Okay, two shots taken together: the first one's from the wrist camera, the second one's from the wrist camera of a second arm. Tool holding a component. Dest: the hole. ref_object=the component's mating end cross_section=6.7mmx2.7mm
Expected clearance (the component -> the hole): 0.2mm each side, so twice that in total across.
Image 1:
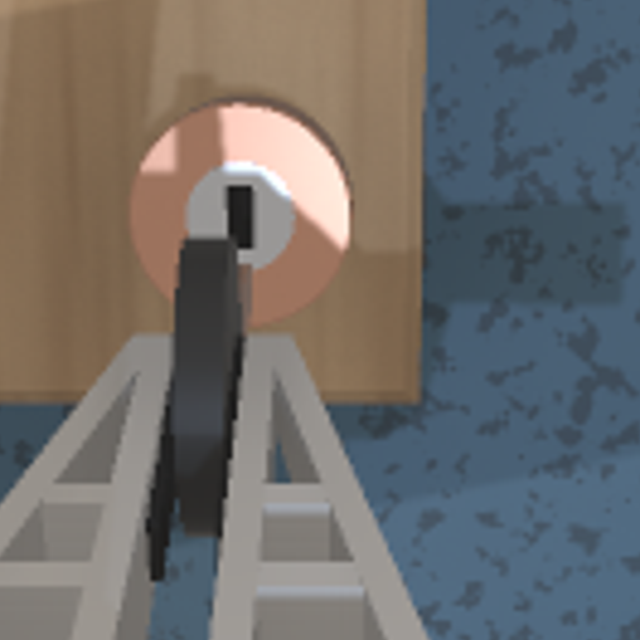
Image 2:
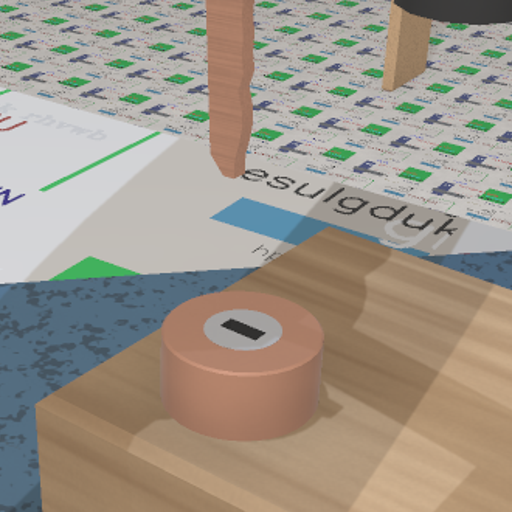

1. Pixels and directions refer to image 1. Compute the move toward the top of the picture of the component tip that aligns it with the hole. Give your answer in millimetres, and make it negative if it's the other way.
1.9
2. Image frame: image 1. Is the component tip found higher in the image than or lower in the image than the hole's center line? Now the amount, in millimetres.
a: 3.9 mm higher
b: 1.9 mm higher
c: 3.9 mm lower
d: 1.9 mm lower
d
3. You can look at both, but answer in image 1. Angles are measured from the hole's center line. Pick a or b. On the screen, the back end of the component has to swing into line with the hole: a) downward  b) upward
b
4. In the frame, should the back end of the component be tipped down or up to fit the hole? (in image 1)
up
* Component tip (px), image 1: (239, 272)
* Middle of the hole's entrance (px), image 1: (240, 217)
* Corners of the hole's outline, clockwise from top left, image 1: (226, 186), (253, 186), (254, 248), (227, 248)
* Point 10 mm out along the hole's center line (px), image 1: (234, 229)
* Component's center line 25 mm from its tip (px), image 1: (222, 340)
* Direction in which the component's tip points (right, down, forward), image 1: [0.00, -0.31, 0.95]
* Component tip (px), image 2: (234, 174)
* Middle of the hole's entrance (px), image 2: (243, 329)
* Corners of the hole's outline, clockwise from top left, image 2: (219, 325), (231, 318), (266, 333), (255, 340)
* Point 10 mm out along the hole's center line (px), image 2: (245, 274)
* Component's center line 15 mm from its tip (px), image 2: (232, 74)
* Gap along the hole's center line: 26.7 mm
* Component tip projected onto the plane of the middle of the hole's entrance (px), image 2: (227, 329)
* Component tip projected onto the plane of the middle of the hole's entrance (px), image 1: (253, 233)
